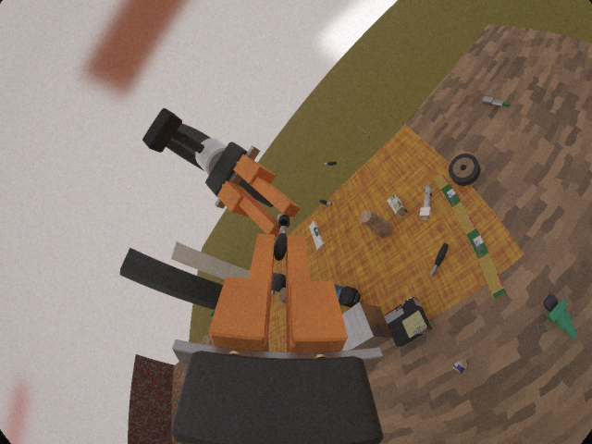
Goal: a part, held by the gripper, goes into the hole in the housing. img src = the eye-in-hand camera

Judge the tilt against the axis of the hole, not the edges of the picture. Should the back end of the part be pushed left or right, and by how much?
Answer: Right, 5°

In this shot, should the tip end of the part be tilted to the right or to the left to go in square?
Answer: It should be tilted to the left.

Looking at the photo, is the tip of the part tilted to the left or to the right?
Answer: To the right.

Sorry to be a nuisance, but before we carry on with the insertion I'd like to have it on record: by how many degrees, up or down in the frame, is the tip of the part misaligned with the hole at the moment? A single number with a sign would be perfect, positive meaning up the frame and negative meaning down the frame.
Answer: +13°

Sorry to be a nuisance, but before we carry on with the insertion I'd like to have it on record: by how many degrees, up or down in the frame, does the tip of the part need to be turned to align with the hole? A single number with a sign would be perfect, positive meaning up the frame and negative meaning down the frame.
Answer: -13°
